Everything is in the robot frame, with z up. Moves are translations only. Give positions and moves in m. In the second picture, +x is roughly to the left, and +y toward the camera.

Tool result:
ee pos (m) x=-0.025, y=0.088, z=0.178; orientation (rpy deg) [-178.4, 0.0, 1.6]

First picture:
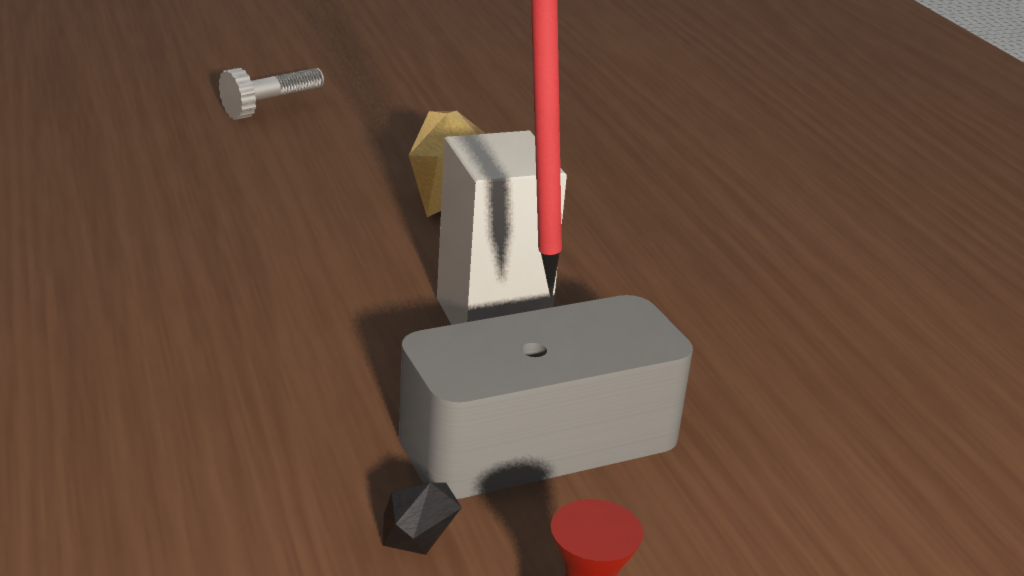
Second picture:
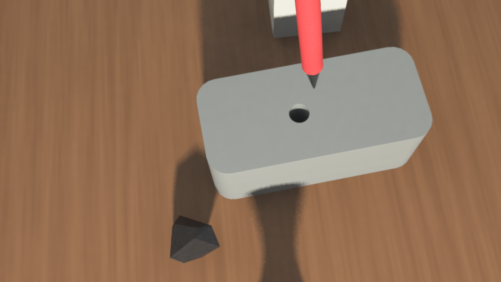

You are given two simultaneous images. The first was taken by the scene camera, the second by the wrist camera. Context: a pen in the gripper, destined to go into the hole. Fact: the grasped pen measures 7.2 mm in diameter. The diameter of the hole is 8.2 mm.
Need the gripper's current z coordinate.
0.178
